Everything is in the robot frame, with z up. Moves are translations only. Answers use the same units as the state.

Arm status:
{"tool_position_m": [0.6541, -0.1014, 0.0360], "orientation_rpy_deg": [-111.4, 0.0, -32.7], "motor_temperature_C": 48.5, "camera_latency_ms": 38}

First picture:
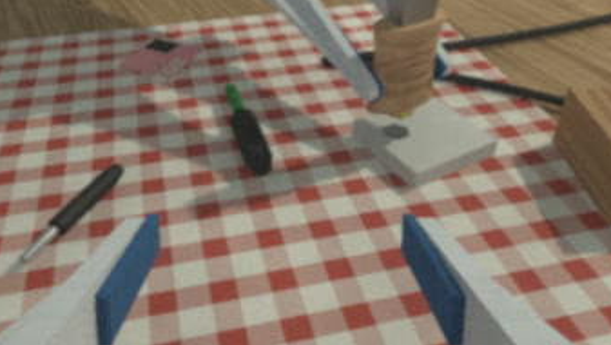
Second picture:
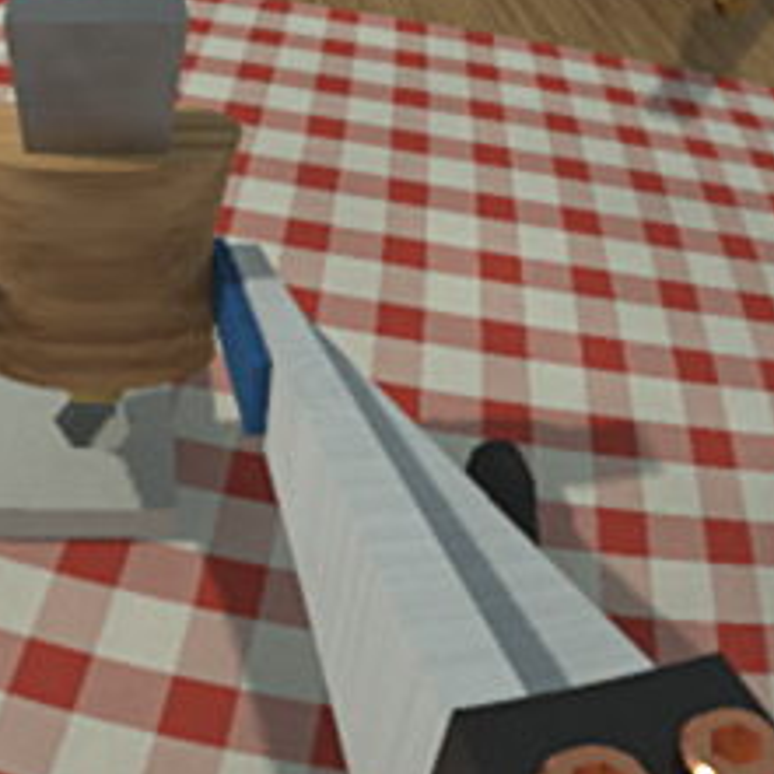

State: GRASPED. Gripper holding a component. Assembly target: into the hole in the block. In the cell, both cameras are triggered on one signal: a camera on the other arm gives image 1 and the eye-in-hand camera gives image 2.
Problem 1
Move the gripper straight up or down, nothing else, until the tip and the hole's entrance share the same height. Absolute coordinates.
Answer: [0.6541, -0.1014, 0.0253]
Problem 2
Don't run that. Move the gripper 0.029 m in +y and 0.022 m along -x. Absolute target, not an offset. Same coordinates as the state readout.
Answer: [0.6321, -0.0724, 0.0360]
